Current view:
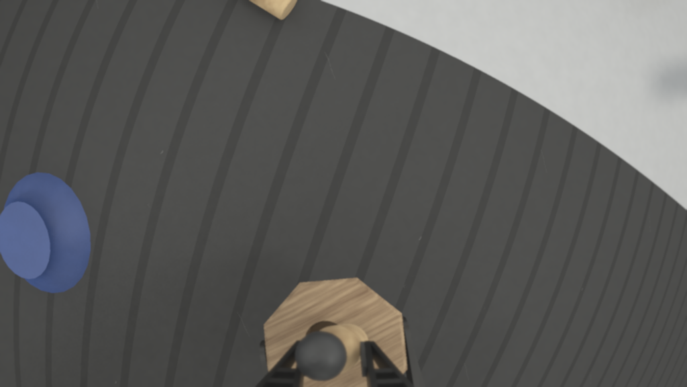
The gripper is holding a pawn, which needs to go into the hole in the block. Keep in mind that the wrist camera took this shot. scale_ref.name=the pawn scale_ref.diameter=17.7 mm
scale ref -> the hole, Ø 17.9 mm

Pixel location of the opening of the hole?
(325, 341)

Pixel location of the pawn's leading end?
(347, 344)

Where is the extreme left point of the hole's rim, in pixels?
(304, 340)

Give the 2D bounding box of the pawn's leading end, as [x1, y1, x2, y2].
[328, 324, 367, 363]

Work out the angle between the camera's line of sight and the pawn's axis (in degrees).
12.2

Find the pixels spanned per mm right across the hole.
2.4

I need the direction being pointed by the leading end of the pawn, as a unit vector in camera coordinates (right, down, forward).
[0.20, 0.31, 0.93]

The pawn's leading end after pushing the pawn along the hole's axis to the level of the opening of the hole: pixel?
(347, 343)

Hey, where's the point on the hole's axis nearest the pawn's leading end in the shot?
(325, 341)

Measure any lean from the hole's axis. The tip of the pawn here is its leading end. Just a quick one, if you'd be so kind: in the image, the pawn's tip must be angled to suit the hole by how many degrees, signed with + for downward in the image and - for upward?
-1.9°

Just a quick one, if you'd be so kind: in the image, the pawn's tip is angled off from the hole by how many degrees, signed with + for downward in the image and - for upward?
+1.9°

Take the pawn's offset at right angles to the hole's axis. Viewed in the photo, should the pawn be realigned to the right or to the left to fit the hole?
Left

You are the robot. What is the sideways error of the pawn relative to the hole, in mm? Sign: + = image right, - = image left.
+9.5 mm

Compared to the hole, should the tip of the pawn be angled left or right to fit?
Left.

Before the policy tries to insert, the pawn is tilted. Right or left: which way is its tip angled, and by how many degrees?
Right, 9.5 degrees
